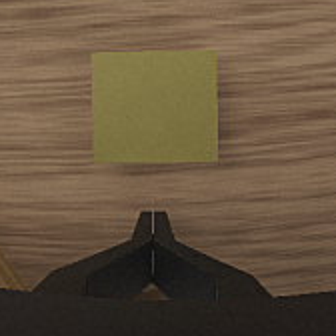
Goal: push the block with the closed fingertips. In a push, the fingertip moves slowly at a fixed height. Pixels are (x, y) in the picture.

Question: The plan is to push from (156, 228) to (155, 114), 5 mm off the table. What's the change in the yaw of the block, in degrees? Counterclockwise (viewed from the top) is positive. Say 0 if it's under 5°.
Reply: 0
